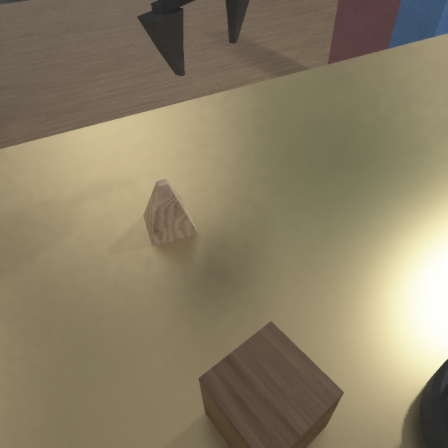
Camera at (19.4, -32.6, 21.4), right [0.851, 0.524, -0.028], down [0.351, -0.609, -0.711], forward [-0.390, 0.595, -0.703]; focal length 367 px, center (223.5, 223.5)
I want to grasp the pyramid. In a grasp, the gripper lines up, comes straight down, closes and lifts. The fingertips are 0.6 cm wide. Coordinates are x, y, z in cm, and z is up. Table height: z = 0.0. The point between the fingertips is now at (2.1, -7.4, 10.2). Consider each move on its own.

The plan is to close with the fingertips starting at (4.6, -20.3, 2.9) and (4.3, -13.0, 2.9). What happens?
It slips out as the fingers close.

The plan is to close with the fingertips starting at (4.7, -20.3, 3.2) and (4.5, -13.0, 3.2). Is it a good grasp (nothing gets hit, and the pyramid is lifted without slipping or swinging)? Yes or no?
No

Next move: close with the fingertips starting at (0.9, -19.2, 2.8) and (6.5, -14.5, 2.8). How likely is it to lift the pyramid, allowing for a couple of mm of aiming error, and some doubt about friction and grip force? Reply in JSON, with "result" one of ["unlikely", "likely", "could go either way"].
{"result": "likely"}

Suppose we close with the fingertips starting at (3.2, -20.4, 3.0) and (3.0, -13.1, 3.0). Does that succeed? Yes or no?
No

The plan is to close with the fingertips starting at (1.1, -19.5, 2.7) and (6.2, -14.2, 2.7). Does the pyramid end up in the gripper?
Yes
